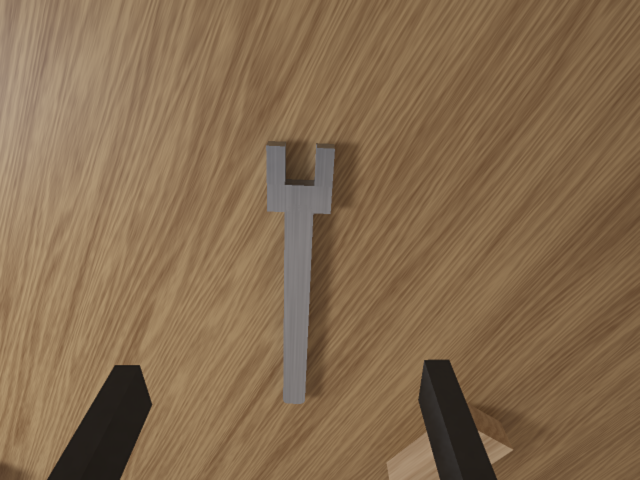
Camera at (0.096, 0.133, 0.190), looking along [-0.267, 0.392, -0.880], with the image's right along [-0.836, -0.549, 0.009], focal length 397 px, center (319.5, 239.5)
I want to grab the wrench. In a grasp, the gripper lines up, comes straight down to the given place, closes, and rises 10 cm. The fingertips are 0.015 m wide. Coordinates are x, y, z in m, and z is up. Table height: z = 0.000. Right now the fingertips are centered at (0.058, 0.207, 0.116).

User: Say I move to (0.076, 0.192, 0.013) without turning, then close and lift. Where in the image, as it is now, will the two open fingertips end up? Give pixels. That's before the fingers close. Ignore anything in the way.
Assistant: (205, 174) and (360, 172)

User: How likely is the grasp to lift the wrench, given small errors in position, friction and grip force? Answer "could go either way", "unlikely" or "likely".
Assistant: unlikely
